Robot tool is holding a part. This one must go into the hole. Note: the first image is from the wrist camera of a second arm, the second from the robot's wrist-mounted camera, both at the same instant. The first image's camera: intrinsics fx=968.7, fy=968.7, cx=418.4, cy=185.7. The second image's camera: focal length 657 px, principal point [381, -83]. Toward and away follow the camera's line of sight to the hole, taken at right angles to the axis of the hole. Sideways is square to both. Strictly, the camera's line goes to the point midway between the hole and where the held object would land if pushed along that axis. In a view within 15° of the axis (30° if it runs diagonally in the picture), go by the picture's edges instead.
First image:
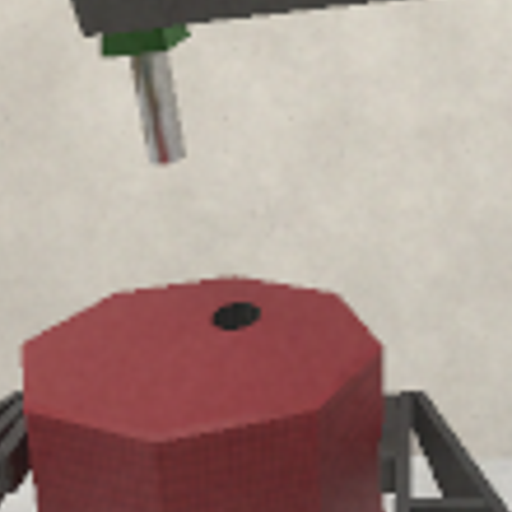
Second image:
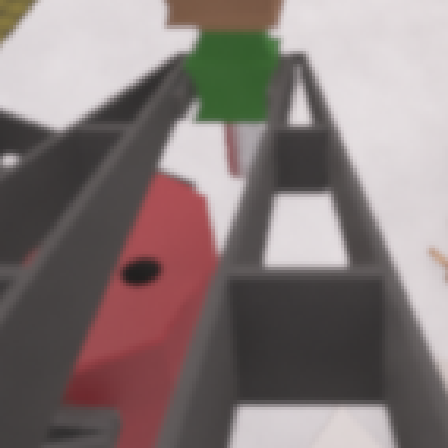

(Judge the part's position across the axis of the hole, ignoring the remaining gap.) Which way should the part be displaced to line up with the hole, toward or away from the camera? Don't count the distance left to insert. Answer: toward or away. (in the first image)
toward
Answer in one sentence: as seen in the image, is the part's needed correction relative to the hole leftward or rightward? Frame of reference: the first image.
Its needed correction is rightward.
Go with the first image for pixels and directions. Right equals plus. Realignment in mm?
7 mm
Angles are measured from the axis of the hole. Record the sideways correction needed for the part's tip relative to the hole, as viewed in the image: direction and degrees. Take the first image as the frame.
Left, 5.6°
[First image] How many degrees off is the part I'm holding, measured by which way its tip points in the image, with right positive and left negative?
5.6°
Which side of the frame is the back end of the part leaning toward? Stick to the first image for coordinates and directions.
Left
